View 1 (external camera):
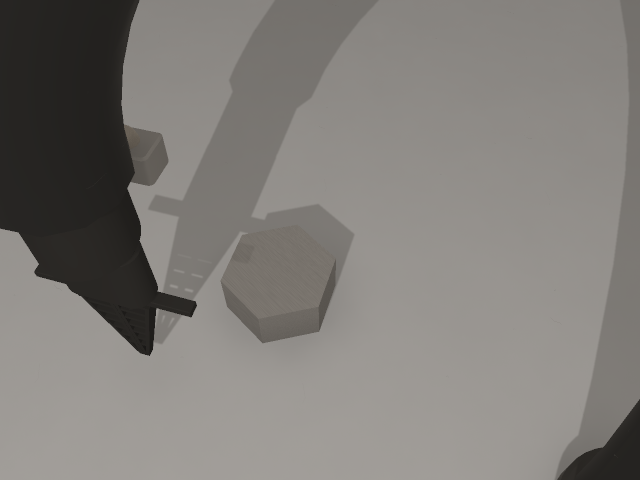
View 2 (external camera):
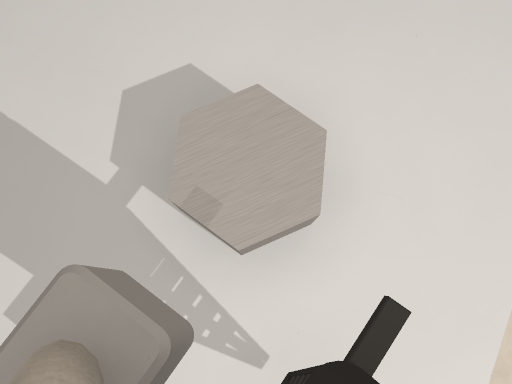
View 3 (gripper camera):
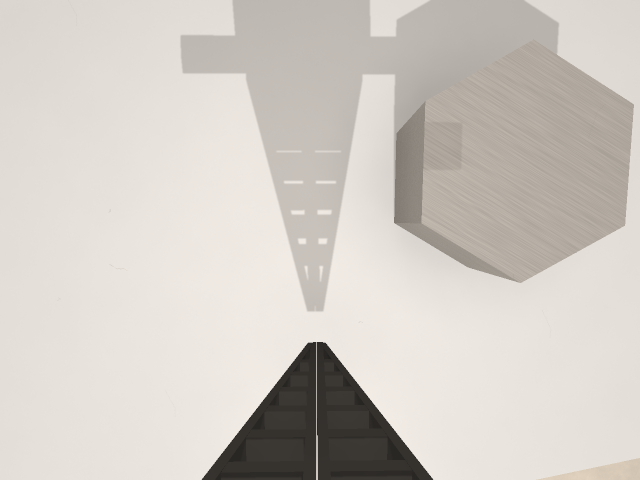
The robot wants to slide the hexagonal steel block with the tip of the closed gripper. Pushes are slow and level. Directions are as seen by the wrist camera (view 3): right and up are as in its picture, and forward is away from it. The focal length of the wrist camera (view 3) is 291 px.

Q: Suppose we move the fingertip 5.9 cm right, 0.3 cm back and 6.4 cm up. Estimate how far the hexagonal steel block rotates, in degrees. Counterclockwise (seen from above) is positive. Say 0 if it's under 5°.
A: 0
